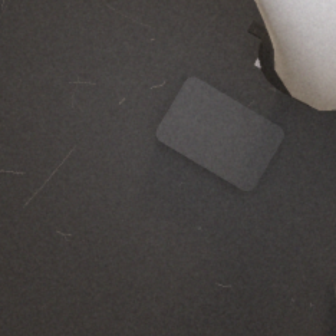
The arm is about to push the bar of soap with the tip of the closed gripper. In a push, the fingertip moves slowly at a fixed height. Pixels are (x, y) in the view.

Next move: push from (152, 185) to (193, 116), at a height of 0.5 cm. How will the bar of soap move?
It slides, and turns clockwise by about 30° (seen from above).
